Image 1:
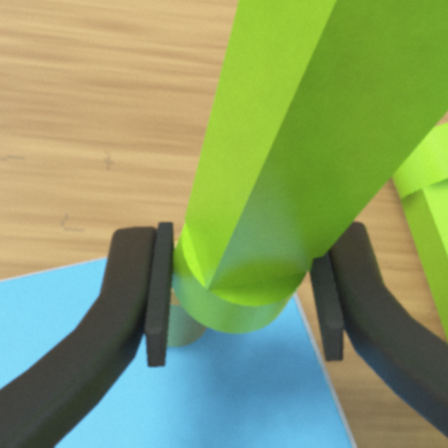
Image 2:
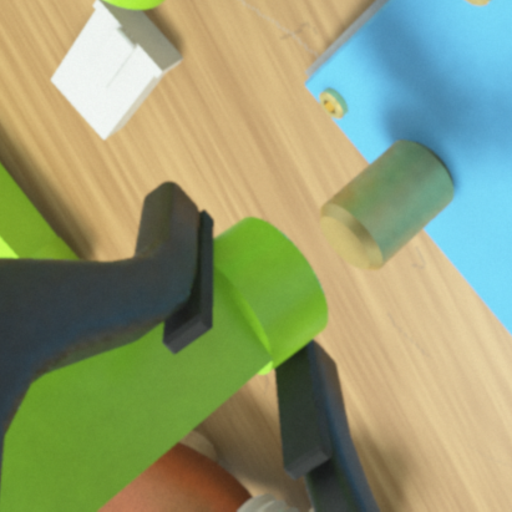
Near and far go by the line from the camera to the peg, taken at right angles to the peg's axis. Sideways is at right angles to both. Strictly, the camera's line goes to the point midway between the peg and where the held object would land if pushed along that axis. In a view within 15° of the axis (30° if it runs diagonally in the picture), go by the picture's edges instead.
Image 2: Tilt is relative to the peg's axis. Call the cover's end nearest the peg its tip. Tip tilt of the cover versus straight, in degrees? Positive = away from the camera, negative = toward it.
+5°
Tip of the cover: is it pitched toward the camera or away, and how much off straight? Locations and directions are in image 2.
Away, 5°
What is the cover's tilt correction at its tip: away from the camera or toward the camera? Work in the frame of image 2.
The tip needs 5° toward the camera.
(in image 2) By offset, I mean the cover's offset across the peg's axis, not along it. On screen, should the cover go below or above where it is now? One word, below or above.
below
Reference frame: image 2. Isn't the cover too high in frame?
Yes
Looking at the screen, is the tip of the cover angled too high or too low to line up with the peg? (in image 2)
Too low
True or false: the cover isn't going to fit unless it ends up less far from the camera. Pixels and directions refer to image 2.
False
